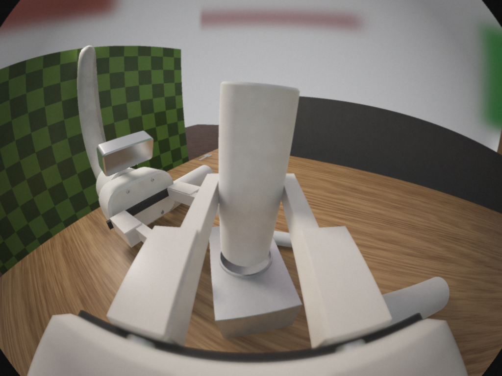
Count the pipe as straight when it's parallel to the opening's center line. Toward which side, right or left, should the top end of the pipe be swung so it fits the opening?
left
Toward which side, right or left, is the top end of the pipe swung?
right
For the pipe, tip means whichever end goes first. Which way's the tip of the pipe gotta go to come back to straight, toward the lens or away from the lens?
Toward
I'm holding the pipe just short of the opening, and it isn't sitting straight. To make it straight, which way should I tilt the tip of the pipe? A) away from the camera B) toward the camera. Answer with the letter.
B
